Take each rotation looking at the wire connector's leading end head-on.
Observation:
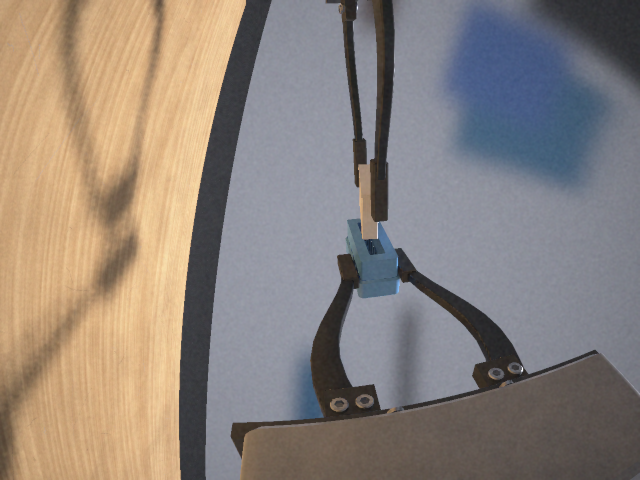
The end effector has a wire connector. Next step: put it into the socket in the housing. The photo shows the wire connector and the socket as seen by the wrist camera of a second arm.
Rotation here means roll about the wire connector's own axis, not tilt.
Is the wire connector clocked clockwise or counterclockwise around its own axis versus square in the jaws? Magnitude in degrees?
Counterclockwise, 8°
